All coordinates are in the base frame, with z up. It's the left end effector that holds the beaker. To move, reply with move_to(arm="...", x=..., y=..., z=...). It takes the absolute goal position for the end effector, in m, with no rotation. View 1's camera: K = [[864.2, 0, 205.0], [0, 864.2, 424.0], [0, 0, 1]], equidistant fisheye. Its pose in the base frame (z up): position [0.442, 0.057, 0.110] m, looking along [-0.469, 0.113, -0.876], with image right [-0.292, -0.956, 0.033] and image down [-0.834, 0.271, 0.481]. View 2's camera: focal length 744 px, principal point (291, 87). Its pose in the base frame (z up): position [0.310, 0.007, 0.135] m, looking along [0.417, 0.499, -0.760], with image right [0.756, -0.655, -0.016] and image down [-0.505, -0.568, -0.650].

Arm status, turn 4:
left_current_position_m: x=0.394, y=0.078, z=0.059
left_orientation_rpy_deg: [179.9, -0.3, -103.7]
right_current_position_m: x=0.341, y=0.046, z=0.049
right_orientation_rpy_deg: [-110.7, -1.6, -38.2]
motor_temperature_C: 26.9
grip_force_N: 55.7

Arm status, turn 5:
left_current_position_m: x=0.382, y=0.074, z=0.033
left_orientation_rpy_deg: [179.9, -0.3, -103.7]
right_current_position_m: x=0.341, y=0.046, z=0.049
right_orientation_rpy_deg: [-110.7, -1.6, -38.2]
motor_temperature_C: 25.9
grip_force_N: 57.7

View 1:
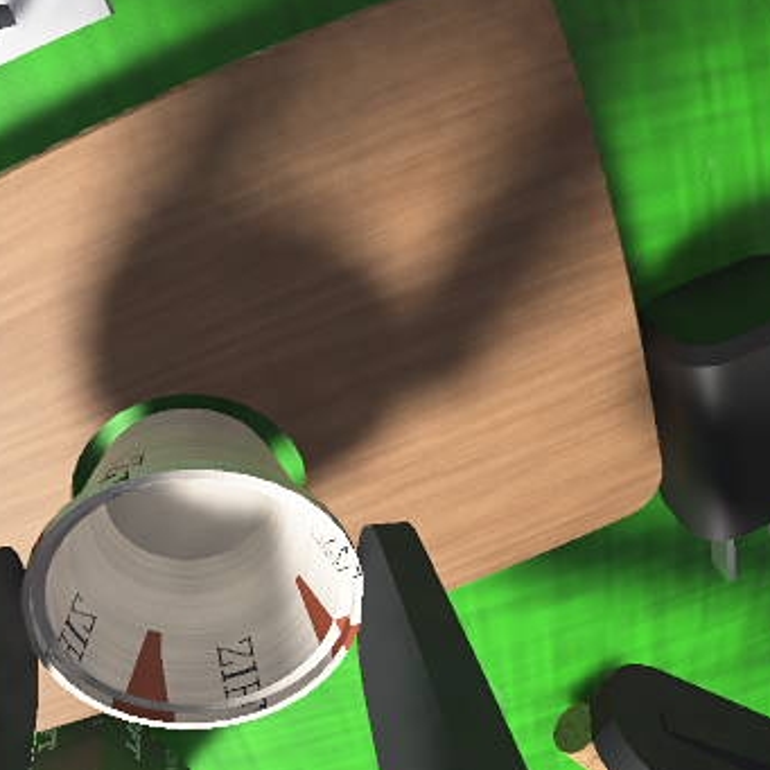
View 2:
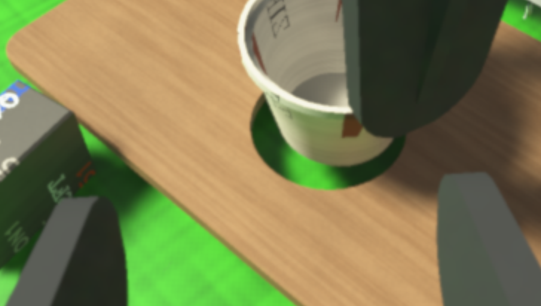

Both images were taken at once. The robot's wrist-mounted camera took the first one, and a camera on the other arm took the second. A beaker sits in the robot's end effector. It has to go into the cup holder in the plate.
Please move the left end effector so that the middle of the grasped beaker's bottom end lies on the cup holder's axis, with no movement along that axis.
move_to(arm="left", x=0.380, y=0.074, z=0.033)
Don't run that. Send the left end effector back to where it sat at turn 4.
move_to(arm="left", x=0.394, y=0.078, z=0.059)
